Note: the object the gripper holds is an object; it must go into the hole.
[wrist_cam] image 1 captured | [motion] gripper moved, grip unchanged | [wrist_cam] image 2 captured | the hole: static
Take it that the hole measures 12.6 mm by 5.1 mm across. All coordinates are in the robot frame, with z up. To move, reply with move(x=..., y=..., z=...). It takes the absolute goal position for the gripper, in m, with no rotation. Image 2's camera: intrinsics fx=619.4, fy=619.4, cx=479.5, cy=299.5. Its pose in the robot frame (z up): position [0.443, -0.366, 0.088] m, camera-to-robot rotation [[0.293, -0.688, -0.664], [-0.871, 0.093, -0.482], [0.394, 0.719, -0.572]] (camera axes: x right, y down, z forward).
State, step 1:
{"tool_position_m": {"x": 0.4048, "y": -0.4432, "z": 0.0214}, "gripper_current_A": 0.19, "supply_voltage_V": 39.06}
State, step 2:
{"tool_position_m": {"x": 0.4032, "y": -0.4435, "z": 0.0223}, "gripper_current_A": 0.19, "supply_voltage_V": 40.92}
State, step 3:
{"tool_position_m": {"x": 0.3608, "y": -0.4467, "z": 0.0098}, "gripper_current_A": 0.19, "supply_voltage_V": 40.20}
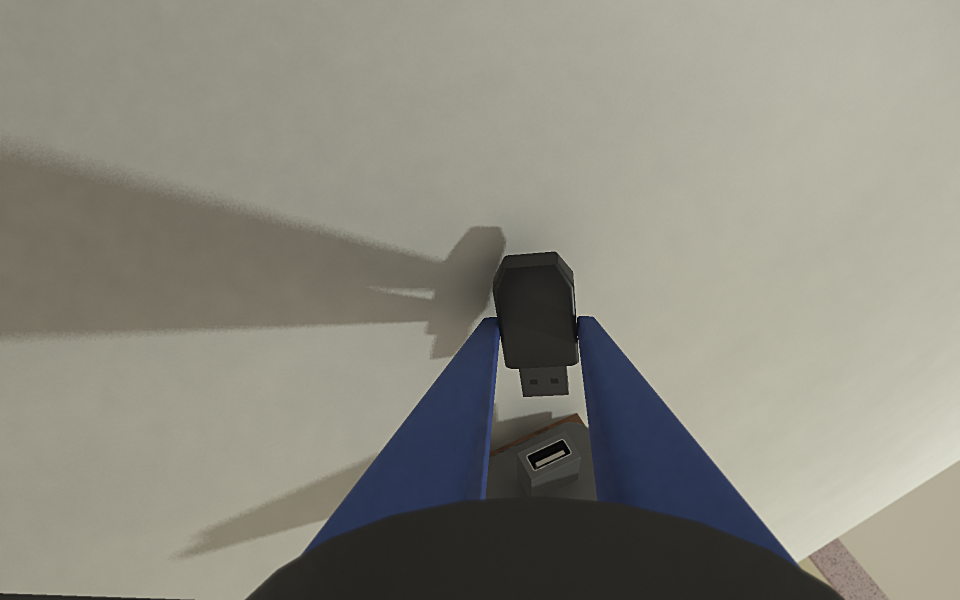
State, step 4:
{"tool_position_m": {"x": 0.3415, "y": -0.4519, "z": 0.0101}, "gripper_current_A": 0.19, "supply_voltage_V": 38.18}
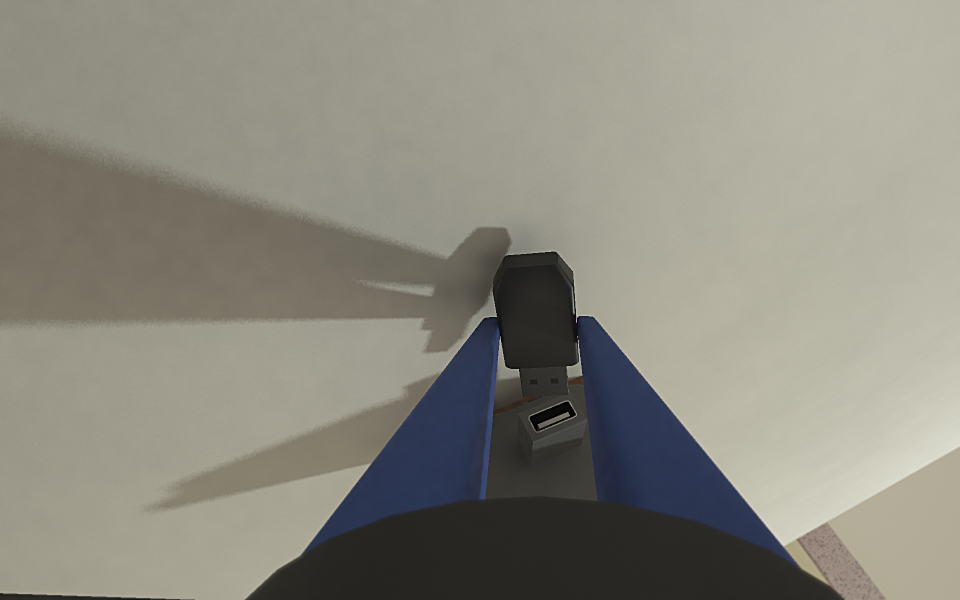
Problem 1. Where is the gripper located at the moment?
{"x": 0.3415, "y": -0.4519, "z": 0.0101}
